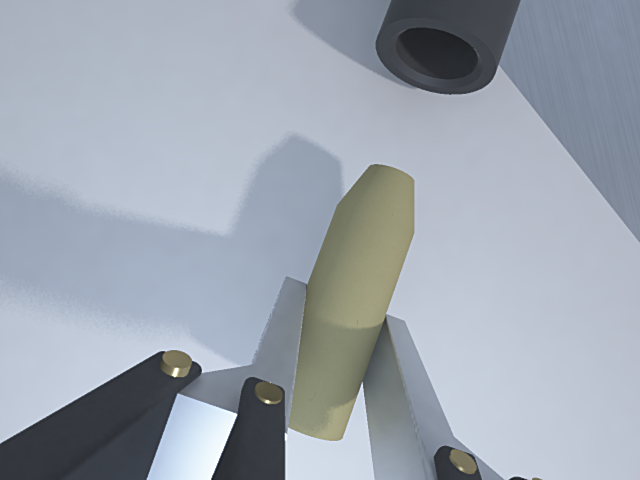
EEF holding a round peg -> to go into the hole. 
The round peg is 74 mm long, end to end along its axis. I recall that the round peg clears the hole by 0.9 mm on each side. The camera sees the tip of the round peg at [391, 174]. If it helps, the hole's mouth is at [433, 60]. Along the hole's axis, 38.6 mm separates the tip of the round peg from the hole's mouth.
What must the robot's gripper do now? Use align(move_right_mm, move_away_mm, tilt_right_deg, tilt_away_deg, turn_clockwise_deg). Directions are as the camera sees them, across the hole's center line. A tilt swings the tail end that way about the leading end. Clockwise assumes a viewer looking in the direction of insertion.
align(0.1, 0.0, 0, 0, 0)
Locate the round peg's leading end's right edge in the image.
[414, 182]
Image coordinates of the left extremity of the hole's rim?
[393, 48]
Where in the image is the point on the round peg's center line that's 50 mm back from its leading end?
[332, 336]
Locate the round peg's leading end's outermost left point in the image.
[368, 167]
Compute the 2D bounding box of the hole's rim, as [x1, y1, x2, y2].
[393, 32, 475, 84]
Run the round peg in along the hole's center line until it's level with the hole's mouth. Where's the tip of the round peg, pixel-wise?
[433, 60]
